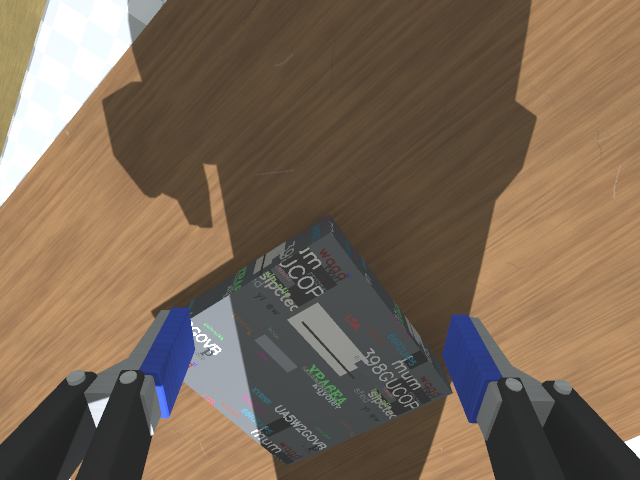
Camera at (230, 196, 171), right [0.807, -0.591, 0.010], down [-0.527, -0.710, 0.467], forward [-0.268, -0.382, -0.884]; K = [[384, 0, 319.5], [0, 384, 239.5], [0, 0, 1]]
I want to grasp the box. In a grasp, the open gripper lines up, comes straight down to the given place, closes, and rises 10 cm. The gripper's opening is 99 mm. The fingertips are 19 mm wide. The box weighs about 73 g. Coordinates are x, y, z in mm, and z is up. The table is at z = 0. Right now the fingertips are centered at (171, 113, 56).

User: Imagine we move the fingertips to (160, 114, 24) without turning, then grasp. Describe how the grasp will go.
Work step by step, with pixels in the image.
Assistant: Open fingertips: (192, 293) and (402, 298)
Their height above the table: 24 mm
Way in: clear.
Between the pads: nothing. They close 4 mm short of it.
Answer: The fingers miss it, and close on air.
